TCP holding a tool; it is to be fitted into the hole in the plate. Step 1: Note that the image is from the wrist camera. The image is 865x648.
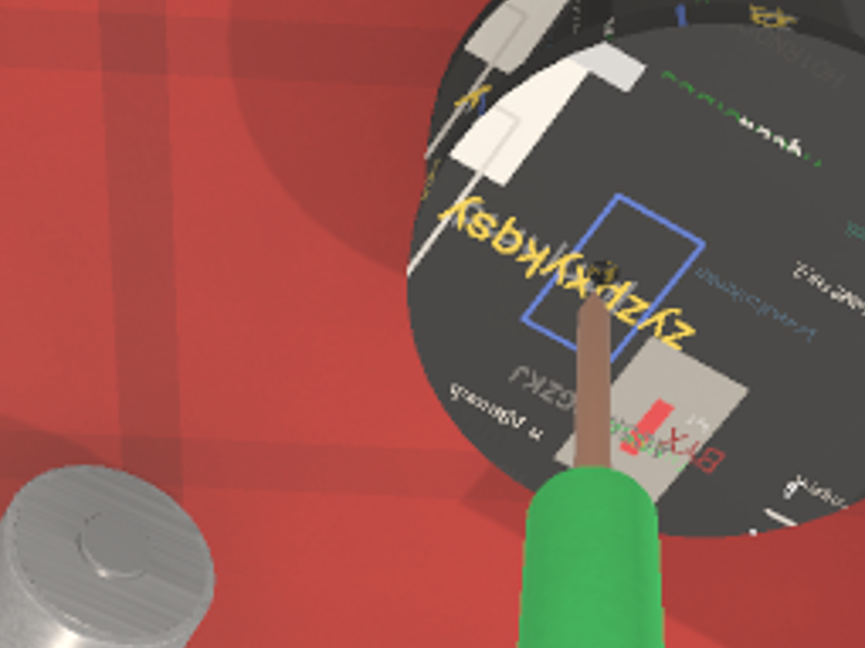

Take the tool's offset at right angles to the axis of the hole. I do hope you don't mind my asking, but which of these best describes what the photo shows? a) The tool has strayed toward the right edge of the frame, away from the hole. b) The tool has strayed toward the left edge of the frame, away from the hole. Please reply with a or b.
b
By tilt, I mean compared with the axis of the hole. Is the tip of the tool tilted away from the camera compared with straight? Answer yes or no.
yes
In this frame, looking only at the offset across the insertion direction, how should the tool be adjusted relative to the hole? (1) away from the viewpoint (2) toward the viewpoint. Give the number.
1
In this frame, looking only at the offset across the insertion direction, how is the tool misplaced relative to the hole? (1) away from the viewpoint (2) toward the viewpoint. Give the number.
2
